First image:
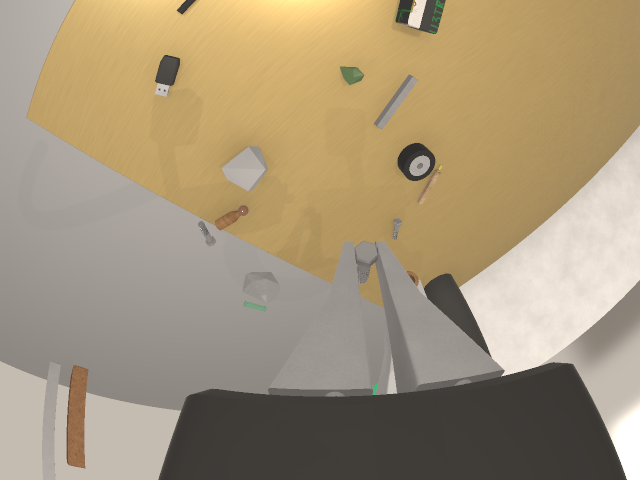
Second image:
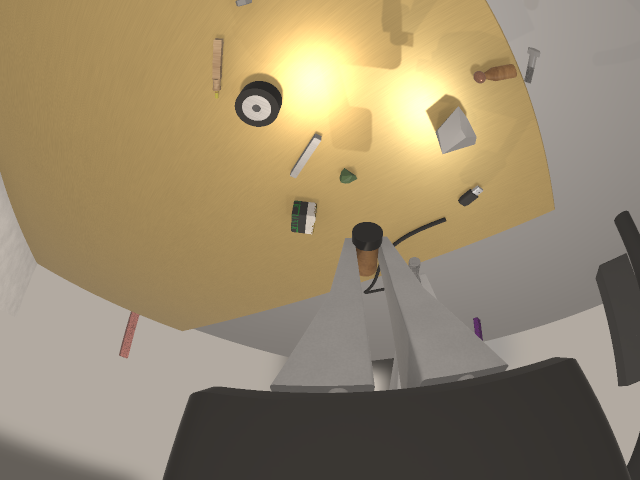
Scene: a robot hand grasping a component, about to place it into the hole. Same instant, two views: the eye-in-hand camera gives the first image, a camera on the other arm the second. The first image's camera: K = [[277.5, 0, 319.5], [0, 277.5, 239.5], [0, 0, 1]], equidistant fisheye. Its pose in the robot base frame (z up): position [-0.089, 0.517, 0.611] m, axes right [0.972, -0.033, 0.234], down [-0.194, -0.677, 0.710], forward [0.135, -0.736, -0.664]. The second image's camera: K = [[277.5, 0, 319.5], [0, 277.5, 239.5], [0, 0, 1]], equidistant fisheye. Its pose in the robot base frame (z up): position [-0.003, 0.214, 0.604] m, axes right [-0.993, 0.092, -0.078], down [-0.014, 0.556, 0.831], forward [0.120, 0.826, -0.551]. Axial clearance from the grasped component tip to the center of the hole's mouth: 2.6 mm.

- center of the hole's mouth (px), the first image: (409, 280)
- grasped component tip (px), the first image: (362, 278)
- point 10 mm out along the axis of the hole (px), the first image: (414, 274)
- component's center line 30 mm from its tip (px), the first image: (365, 257)
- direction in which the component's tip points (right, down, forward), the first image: [0.07, 0.51, 0.86]
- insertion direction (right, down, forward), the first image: [-0.02, 0.49, 0.87]
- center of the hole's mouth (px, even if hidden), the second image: (365, 268)
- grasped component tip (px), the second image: (414, 261)
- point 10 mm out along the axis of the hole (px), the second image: (364, 278)
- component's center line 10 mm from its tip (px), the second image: (413, 271)
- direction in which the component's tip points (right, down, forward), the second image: [-0.16, -0.70, -0.69]
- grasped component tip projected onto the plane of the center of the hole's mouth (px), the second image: (415, 258)
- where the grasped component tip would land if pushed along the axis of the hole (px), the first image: (361, 279)
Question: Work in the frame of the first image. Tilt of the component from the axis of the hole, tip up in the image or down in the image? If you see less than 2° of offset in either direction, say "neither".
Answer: neither
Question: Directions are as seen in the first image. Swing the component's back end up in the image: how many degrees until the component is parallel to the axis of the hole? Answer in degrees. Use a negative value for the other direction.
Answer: -1.0
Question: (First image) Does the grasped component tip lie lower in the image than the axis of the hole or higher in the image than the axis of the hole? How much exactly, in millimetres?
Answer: higher, 0.8 mm
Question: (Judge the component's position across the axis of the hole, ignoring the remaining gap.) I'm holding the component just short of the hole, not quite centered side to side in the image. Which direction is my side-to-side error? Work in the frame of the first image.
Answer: Leftward.
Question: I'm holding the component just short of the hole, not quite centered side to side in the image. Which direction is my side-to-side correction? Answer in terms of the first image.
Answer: Rightward.
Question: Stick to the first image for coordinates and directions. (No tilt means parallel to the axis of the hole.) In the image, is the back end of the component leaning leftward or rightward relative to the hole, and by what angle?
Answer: Leftward, 5.4°
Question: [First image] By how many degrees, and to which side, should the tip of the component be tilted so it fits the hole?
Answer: 5.4° to the left
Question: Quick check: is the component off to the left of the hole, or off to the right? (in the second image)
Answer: It's off to the right.
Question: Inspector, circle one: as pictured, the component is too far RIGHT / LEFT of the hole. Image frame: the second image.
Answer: Right
